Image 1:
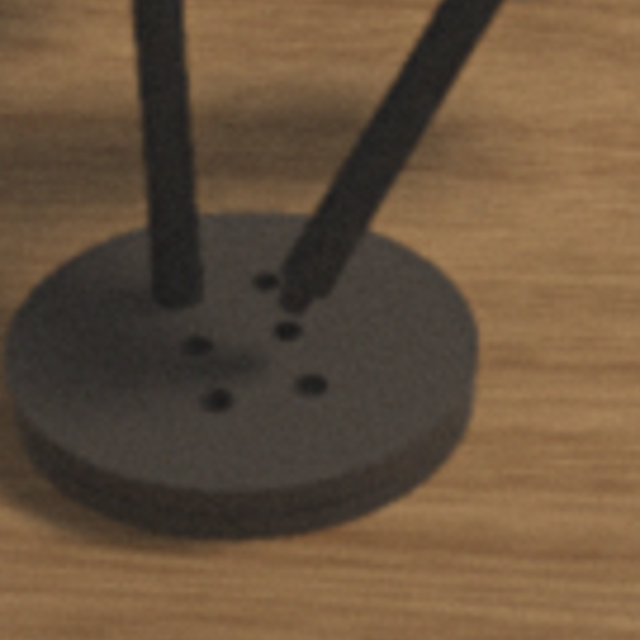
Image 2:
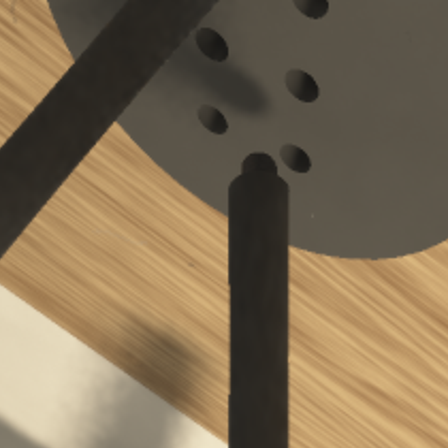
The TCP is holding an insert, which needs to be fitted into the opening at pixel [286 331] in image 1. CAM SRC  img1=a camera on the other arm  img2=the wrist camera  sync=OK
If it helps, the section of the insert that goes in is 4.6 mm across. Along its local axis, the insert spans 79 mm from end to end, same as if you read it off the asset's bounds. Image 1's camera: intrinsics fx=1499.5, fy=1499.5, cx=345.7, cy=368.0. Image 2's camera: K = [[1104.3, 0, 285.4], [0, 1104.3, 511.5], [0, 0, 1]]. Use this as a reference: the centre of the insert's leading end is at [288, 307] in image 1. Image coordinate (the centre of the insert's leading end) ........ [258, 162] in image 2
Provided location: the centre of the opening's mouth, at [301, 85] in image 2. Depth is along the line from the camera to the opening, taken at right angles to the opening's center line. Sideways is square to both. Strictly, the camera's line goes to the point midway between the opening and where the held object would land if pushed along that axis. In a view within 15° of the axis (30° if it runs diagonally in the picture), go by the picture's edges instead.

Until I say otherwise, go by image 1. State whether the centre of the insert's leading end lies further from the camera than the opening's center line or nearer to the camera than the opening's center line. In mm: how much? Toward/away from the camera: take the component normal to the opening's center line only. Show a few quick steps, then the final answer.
Image 1: tip at [288, 307], opening at [286, 331]
Image 2: tip at [258, 162], opening at [301, 85]
Let g be the gap along the axis, d the offset away from image 1's camera, and s the offset to the right in image 1
s ≈ 0.4 mm
In image 1 it looks 3.2 mm out along the axis: 0.81 g + 0.58 d = 3.2
In image 2 it looks 10.5 mm out along the axis: 0.76 g - 0.64 d - 0.1 s = 10.5
Solving: g = 8.5 mm, d = -6.4 mm
Final answer: nearer, 6.4 mm
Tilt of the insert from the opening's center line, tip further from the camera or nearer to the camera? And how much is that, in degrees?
nearer, 7°
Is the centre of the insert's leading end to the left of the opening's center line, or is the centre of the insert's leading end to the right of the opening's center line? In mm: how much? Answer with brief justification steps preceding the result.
Tip at [288, 307], opening at [286, 331]
Gap along the axis ≈ 8.5 mm
Pushed straight in, it lands at [289, 357]
Its miss has a component of 2.8 px to the right
Scale that way ≈ 7.11 px/mm
Offset = 2.8 / 7.11 = 0.4 mm
Final answer: right, 0.4 mm
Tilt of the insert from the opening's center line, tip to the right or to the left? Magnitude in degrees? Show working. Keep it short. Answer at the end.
Tip at [288, 307]
30 mm back along its center line: [399, 123]
If it were straight, that would be at [285, 107]
The difference has a component of 115.3 px to the right
At about 7.97 px/mm, that's 115.3 / 7.97 = 14.5 mm
Its tail end leans asin(14.5 / 30) = 29° that way, so its tip points to the left
Final answer: left, 29°
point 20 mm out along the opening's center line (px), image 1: [284, 210]
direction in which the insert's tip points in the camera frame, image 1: [-0.48, 0.76, 0.43]
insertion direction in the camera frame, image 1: [-0.01, 0.80, 0.60]
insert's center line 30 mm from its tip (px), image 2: [258, 366]
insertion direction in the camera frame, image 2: [0.48, -0.79, 0.38]
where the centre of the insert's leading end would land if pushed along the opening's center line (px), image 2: [290, 118]
